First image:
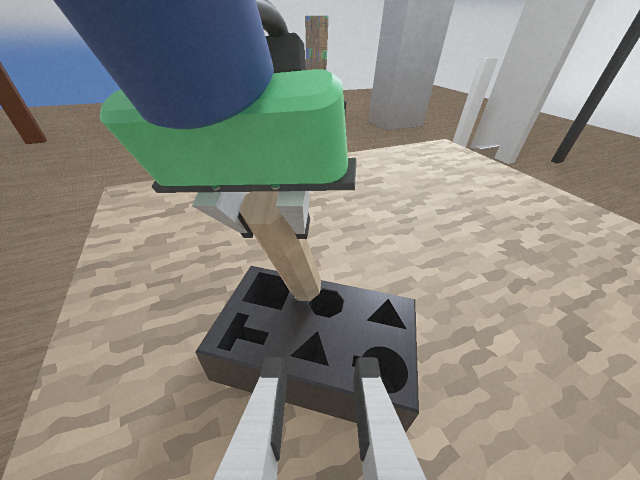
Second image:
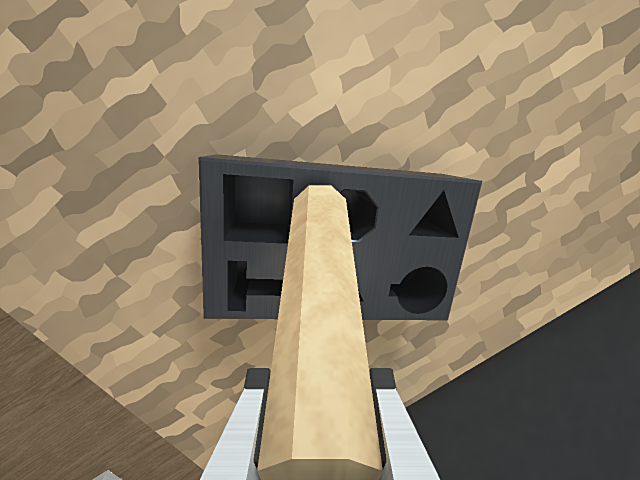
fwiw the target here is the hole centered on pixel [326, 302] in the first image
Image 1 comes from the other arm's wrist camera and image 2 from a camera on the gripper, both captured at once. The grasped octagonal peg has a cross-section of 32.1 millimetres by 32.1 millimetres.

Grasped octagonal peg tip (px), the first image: (305, 286)
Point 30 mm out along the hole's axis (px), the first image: (327, 282)
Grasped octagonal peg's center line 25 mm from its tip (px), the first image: (301, 276)
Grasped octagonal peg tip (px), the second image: (319, 208)
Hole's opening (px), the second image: (351, 216)
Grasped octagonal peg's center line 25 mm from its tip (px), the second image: (319, 231)
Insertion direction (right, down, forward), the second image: [-0.13, -0.30, 0.94]
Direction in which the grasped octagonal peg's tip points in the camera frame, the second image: [0.00, -0.62, 0.79]
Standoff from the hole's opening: 10.6 mm
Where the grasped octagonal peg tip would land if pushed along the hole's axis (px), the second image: (317, 205)
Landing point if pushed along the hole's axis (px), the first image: (305, 292)
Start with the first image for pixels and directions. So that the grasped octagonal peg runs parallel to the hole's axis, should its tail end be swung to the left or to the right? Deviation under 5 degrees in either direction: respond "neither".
Right
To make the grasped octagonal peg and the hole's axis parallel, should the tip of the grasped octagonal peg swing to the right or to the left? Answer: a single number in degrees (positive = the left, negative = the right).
+10
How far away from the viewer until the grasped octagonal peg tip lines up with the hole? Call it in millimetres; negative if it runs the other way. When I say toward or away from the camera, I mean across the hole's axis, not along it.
-11.6
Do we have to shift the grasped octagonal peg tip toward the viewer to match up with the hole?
Yes
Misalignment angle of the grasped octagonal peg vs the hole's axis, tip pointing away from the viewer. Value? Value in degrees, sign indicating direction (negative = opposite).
+19
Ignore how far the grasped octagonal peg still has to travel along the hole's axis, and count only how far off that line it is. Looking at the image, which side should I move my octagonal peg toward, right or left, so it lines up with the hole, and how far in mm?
Right, 22.0 mm
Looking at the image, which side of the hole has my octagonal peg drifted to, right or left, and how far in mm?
Left, 22.0 mm
